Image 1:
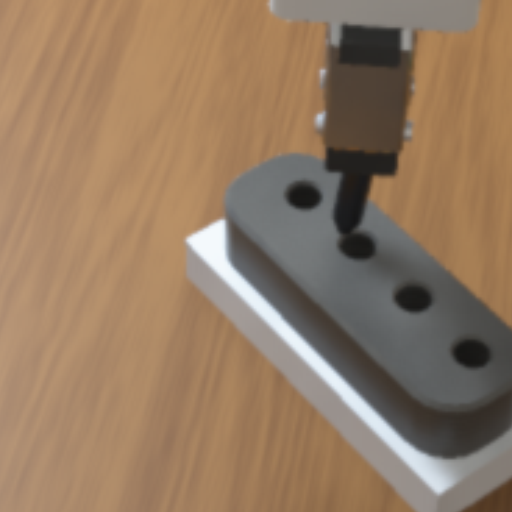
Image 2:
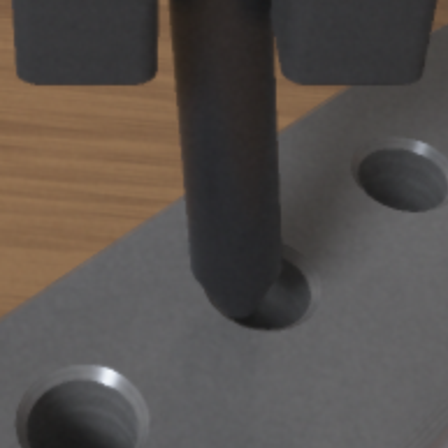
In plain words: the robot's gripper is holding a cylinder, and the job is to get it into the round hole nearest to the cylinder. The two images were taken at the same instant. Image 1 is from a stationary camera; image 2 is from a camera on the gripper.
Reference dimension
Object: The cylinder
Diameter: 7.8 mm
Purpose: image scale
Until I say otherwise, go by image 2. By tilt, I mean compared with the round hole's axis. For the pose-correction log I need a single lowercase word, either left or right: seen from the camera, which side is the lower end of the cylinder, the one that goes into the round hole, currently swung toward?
right
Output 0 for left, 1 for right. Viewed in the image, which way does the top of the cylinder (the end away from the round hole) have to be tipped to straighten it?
1
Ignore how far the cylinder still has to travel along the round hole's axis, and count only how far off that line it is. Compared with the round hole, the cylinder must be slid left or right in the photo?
Right
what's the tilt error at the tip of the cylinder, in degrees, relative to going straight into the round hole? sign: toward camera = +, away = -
+6°
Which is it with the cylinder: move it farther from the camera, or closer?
Move it farther from the camera, 4.3 mm.
